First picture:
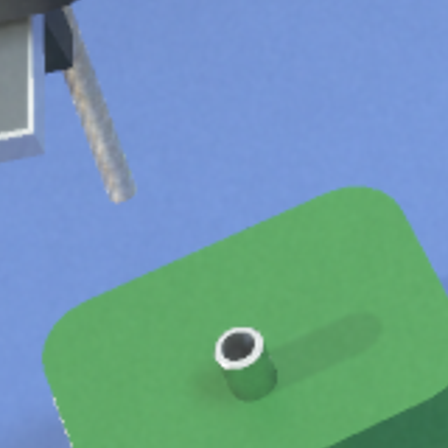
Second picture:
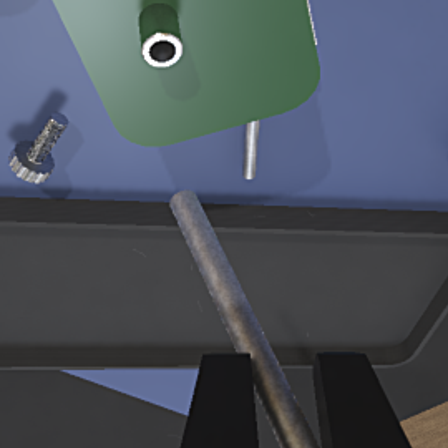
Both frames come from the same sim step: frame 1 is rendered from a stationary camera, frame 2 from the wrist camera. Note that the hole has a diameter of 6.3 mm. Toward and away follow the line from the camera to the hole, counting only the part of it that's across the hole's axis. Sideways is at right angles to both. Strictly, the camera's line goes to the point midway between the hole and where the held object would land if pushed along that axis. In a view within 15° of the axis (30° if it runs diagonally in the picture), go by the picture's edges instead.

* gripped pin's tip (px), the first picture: (122, 192)
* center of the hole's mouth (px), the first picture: (238, 346)
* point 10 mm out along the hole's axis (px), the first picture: (224, 315)
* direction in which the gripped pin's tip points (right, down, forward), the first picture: [0.14, 0.80, 0.58]
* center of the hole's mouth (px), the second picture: (162, 51)
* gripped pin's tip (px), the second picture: (182, 200)
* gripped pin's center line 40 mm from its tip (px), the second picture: (279, 403)
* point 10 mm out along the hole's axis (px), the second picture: (166, 81)
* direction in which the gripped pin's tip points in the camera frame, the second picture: [-0.33, -0.71, 0.62]
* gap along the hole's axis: 49.3 mm
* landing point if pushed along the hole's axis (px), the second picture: (159, 25)
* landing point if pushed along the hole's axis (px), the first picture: (200, 356)
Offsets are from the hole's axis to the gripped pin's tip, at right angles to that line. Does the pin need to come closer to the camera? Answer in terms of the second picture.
No.
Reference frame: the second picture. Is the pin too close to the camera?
Yes.
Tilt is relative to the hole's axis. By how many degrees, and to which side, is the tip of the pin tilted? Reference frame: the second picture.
14° to the left
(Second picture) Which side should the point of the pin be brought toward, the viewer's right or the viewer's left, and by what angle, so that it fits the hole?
The viewer's right, 14°
